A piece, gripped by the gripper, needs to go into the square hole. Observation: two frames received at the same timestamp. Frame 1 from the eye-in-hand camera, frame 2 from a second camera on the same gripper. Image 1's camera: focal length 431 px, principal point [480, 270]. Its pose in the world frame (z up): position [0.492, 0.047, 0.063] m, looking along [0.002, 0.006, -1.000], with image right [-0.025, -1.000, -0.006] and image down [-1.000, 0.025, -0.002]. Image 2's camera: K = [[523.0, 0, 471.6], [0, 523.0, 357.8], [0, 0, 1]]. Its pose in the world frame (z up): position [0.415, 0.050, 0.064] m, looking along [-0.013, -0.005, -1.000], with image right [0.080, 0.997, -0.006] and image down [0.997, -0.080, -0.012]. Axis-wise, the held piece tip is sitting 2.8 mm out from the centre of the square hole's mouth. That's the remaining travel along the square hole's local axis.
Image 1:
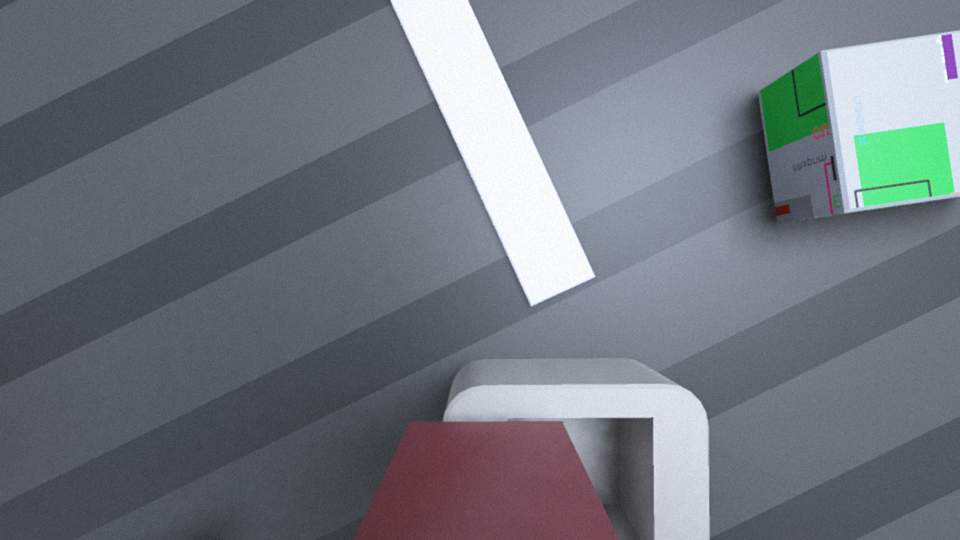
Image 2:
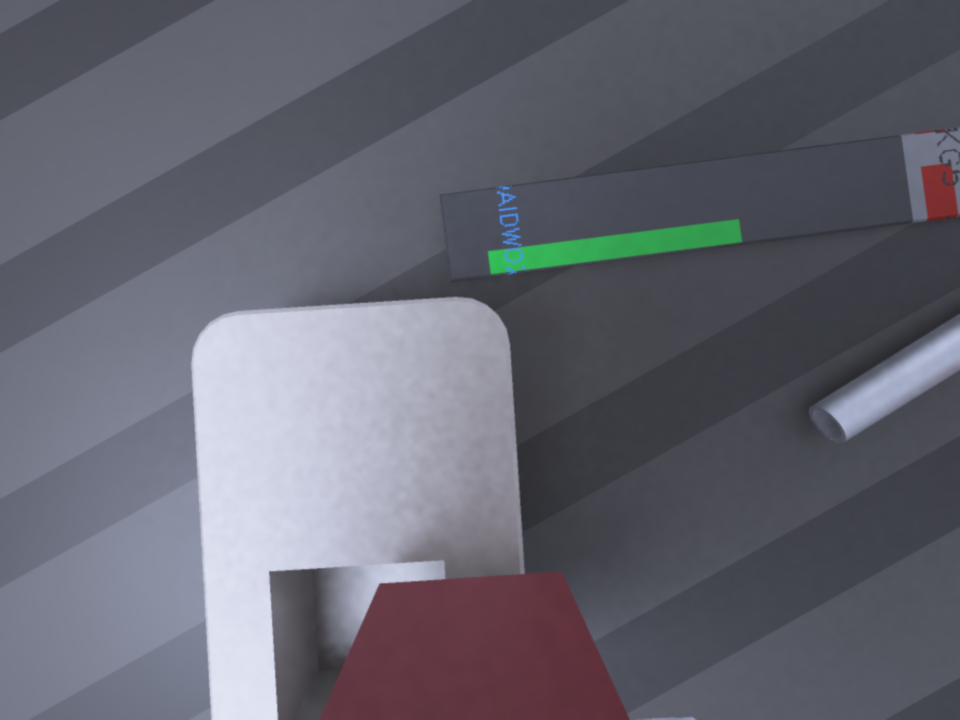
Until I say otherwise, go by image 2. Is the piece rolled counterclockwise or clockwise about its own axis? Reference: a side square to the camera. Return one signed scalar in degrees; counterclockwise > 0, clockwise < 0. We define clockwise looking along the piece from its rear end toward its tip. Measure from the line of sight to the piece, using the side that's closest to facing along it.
3
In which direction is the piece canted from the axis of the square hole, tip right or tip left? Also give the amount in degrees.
0 degrees
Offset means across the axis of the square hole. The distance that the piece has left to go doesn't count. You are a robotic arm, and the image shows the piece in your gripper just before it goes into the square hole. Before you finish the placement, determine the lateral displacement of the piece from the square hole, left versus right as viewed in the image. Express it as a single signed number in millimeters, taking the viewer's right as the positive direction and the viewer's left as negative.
+15.8 mm
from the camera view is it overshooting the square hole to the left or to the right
to the right
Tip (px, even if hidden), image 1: [486, 493]
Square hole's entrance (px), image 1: [581, 490]
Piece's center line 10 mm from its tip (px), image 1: [486, 531]
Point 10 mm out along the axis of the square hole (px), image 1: [596, 525]
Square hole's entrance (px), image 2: [361, 654]
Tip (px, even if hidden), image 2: [476, 666]
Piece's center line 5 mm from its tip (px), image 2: [476, 688]
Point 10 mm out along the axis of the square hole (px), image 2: [343, 699]
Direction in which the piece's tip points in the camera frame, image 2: [0.00, 0.03, 1.00]
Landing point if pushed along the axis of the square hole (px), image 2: [476, 654]
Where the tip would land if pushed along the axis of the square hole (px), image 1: [486, 484]
